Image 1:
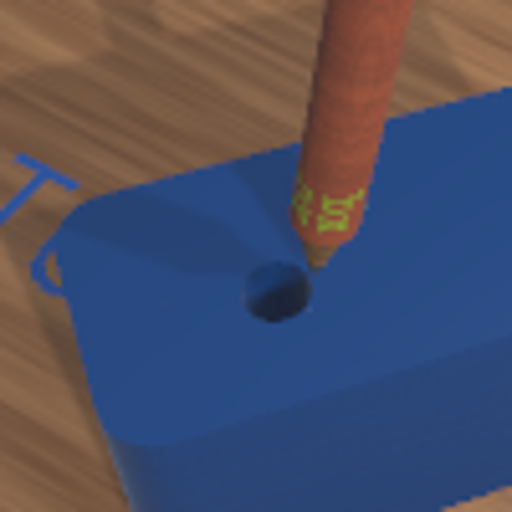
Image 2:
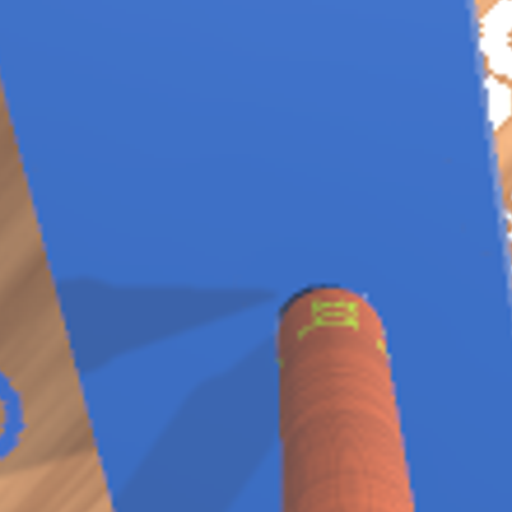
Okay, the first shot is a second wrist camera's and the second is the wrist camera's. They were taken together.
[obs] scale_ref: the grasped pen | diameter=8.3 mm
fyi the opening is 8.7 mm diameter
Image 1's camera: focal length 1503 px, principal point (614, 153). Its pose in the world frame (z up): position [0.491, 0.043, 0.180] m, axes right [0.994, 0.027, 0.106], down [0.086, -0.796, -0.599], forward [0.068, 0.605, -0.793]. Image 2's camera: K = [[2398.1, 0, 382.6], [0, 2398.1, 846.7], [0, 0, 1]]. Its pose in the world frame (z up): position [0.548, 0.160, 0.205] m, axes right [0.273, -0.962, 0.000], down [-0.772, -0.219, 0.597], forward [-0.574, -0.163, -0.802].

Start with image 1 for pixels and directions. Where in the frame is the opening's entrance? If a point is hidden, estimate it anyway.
(276, 291)
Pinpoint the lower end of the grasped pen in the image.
(313, 272)
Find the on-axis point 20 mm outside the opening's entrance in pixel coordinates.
(263, 199)
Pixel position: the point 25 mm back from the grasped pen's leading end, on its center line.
(337, 155)
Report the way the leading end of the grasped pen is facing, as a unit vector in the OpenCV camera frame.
[-0.26, 0.57, 0.78]
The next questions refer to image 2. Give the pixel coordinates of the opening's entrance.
(324, 333)
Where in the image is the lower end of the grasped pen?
(326, 297)
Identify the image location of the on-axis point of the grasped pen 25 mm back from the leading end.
(335, 388)
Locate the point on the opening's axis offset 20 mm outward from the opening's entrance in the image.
(319, 442)
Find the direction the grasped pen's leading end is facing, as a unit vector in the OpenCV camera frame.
[-0.05, -0.47, 0.88]
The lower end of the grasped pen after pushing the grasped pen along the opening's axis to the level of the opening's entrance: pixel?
(327, 279)
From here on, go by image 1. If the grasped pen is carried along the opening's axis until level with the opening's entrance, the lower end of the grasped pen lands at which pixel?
(315, 287)
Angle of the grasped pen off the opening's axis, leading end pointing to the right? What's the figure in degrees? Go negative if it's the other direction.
-9
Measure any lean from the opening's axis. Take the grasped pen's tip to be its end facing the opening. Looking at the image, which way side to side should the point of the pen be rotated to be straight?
Right
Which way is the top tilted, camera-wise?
Toward the camera.
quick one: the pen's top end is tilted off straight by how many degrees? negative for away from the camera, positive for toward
+3°
